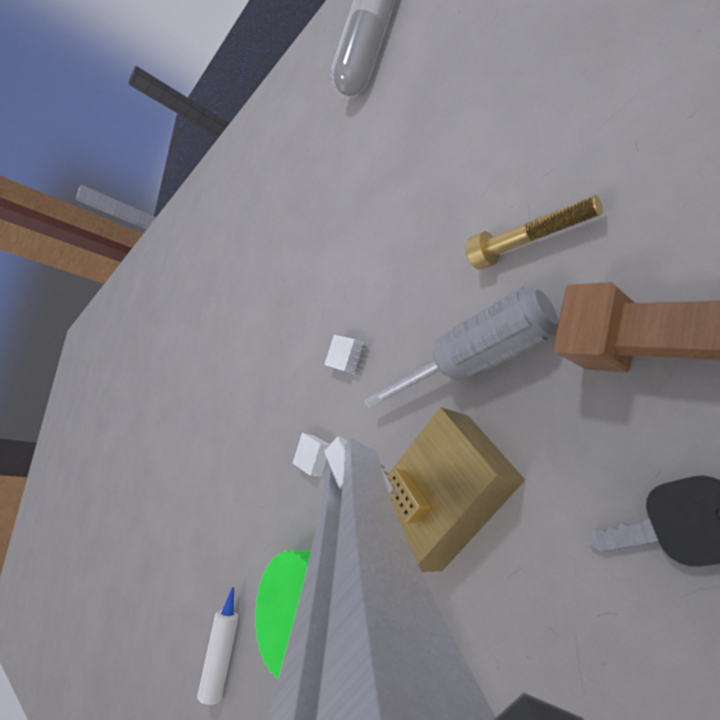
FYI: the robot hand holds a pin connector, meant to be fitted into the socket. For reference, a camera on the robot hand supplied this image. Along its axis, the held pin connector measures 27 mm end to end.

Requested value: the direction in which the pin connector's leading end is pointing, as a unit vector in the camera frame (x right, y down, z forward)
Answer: [0.68, 0.45, 0.58]

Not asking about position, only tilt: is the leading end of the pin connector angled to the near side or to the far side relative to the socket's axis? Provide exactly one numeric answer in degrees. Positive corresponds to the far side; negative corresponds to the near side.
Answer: 2.2

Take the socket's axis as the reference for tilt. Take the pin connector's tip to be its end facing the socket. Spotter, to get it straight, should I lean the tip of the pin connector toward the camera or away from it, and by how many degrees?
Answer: Toward the camera, 2.2°

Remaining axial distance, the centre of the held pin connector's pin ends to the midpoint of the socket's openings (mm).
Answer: 6.5 mm

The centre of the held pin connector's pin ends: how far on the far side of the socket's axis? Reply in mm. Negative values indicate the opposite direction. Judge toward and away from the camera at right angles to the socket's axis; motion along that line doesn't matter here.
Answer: 0.3

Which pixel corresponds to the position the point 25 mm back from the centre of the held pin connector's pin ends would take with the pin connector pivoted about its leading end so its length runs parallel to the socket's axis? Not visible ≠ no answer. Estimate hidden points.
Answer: (337,477)

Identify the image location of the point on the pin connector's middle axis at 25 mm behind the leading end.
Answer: (342,462)

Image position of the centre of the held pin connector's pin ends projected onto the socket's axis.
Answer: (387,493)

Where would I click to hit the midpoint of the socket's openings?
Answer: (399,494)

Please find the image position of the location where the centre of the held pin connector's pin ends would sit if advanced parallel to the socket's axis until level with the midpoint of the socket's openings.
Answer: (399,484)

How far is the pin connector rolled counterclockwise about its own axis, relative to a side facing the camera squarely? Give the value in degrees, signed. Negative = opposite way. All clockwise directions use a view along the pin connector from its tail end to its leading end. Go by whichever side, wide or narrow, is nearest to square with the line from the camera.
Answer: -29.3

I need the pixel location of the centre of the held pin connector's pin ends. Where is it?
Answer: (387,483)

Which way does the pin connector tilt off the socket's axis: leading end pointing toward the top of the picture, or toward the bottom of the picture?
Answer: down

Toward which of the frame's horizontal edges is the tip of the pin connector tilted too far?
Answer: Toward the bottom edge
